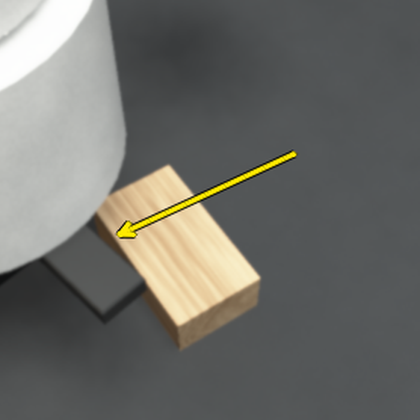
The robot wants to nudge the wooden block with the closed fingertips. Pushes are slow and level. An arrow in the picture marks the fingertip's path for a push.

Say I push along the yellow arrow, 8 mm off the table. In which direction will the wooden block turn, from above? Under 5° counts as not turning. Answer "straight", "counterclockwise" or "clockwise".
counterclockwise
